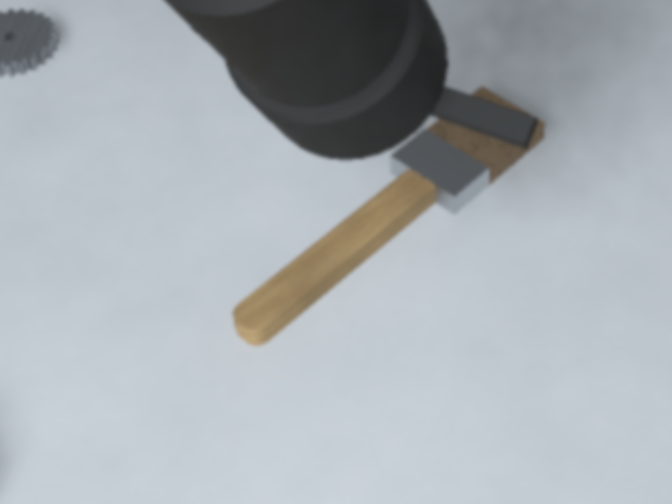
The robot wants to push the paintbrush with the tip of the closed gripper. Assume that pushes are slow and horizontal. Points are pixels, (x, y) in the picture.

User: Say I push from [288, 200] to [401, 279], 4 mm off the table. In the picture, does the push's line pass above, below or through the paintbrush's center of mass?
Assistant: Below it

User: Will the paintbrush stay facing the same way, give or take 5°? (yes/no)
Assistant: no
